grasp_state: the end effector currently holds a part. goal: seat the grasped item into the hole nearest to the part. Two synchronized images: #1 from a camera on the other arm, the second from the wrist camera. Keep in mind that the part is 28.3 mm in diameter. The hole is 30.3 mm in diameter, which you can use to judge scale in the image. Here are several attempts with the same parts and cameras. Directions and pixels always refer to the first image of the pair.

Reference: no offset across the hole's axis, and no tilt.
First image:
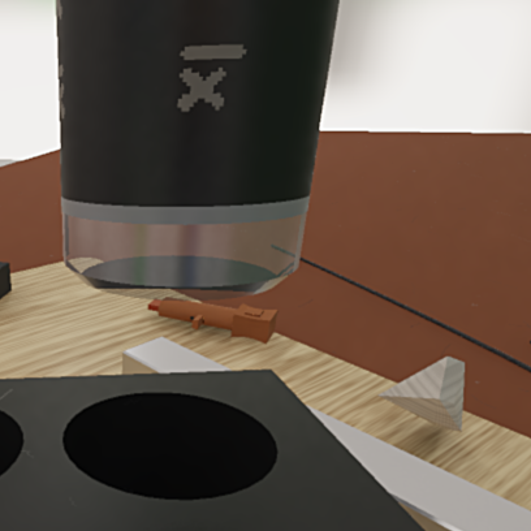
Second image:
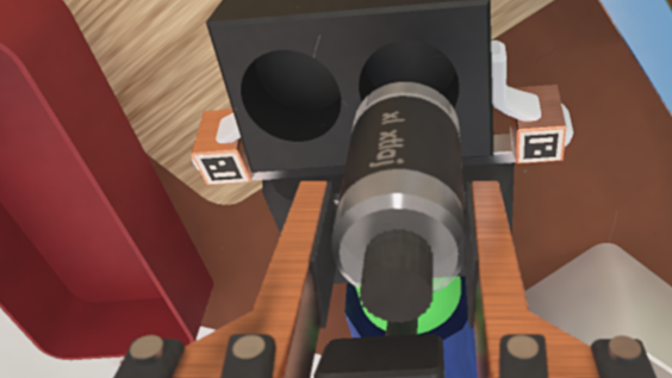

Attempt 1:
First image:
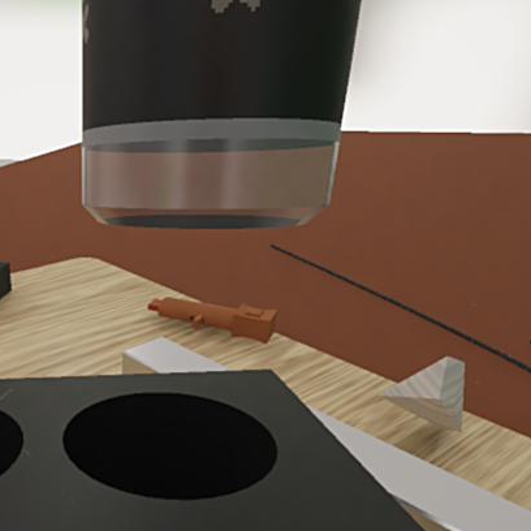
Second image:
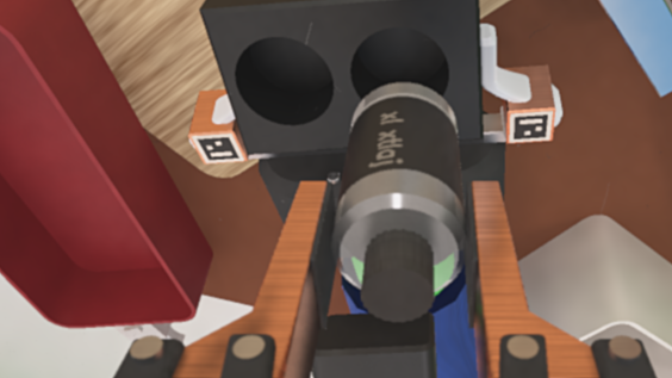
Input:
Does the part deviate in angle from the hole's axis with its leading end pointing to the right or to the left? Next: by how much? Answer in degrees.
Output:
0°
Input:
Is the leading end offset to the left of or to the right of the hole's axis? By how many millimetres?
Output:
2 mm right
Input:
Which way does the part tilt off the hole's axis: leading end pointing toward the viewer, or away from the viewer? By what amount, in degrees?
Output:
4° toward

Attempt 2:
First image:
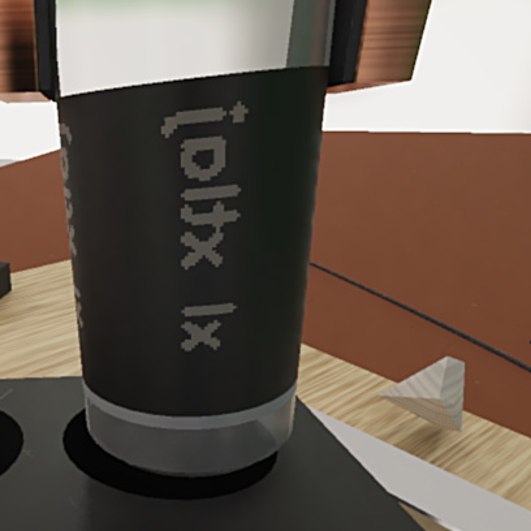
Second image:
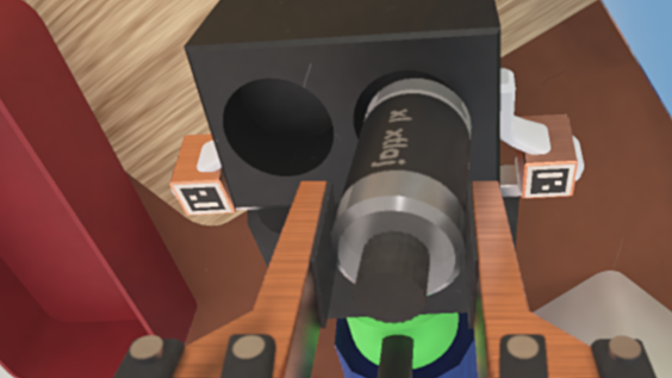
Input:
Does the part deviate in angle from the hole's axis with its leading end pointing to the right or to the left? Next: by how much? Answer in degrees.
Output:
4° right
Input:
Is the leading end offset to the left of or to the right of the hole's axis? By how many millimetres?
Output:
3 mm right
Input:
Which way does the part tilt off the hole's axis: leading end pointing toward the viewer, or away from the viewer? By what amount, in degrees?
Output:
2° away

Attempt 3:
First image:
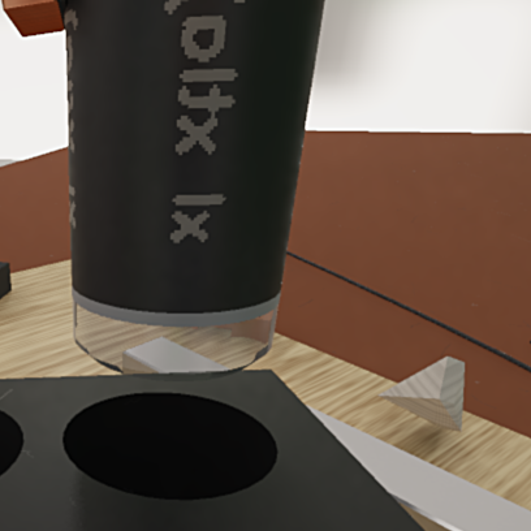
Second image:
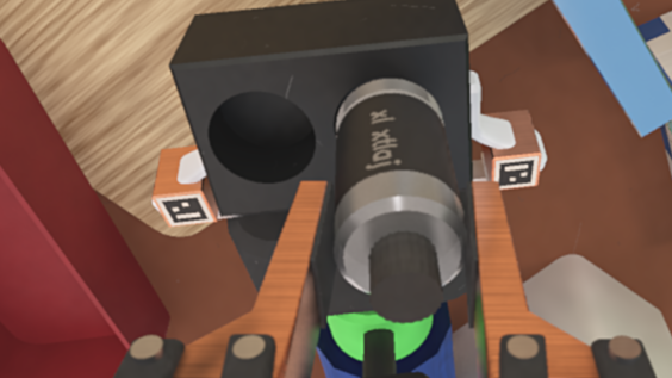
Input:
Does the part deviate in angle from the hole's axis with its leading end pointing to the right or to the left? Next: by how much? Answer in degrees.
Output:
0°
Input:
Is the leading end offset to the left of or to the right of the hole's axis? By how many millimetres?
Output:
0 mm
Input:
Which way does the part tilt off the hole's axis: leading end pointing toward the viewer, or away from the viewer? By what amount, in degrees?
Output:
2° away

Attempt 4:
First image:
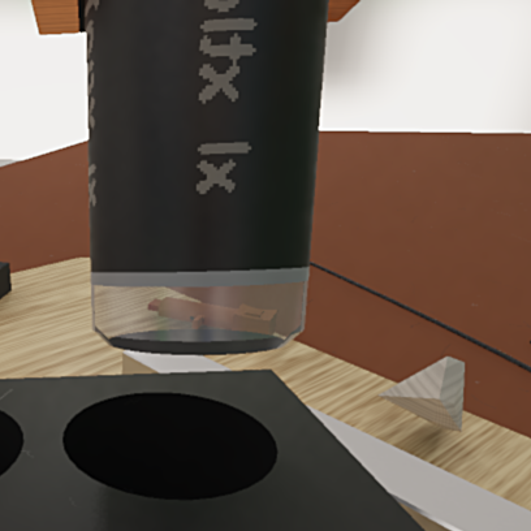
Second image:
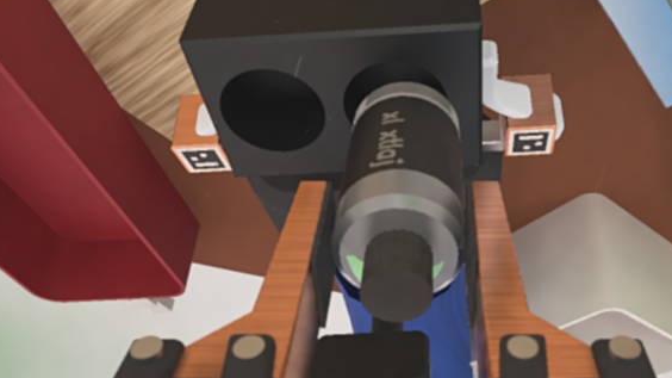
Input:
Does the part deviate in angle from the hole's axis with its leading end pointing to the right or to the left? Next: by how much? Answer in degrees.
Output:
3° right
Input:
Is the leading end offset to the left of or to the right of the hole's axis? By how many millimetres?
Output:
3 mm right
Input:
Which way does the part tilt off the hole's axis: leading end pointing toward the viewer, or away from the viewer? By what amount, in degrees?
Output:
11° toward

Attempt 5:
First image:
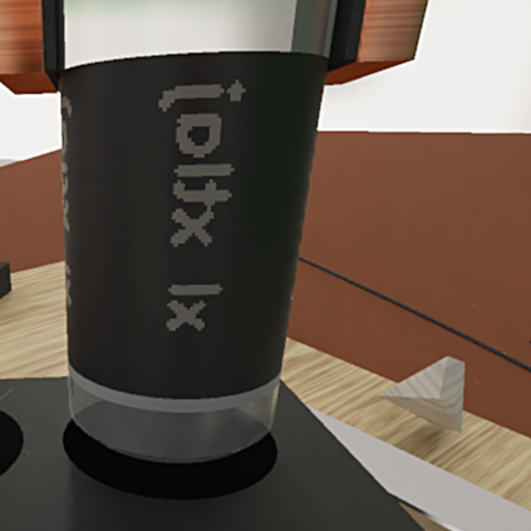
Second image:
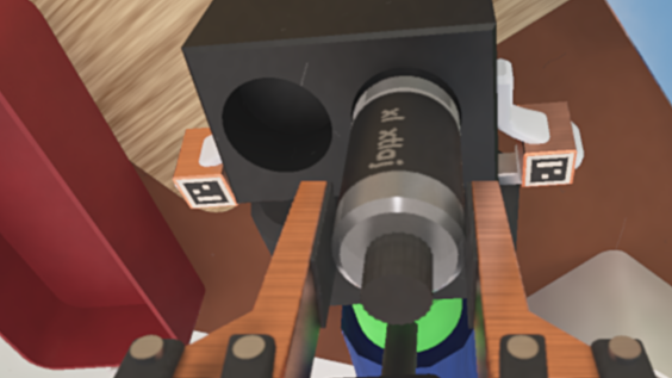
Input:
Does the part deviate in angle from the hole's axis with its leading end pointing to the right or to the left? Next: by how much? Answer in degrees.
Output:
0°
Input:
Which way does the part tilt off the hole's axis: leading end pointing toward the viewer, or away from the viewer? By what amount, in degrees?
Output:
0°
